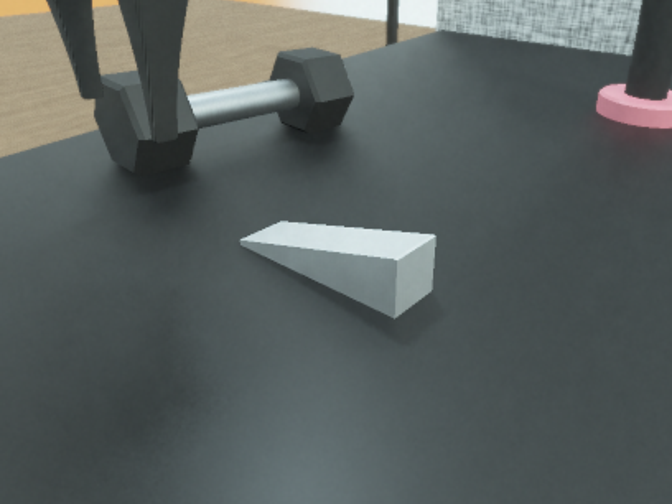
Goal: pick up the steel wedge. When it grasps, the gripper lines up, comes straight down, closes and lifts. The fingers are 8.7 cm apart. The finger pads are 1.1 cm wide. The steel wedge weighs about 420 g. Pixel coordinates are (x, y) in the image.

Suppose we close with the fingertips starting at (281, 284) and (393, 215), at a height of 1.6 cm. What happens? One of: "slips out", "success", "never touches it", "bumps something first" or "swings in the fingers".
success
